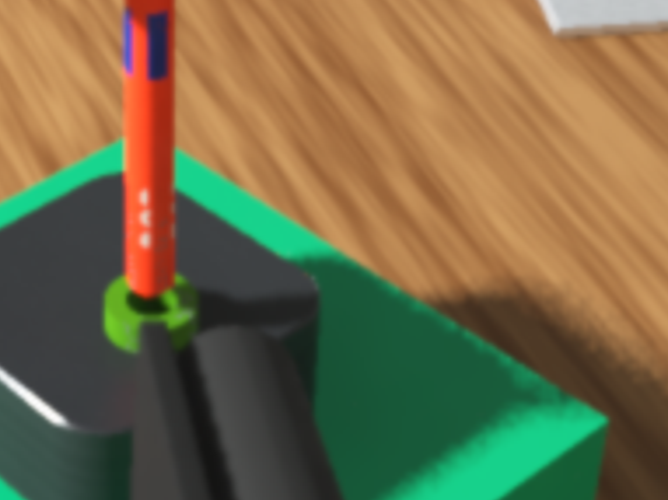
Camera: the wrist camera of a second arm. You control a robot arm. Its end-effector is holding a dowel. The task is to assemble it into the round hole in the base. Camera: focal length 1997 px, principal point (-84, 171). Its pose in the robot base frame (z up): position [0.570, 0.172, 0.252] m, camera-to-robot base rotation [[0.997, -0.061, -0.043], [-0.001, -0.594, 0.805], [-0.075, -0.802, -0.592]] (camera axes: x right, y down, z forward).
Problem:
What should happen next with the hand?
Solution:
It's lined up and straight, so push it straight in.
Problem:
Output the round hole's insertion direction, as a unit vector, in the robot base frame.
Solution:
[0.00, 0.00, -1.00]
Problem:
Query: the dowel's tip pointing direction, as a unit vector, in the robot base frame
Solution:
[0.00, 0.00, -1.00]
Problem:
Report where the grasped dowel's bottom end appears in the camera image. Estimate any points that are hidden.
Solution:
(151, 283)
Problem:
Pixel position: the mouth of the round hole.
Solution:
(151, 299)
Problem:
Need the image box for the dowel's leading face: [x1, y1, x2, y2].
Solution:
[132, 271, 170, 295]
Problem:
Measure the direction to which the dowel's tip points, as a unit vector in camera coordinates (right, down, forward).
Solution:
[0.08, 0.80, 0.59]
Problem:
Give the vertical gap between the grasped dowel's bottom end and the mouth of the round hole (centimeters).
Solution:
0.29
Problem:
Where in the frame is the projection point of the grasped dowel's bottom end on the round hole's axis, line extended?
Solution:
(151, 283)
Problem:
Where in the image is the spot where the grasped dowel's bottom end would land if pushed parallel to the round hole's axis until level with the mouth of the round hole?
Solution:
(151, 299)
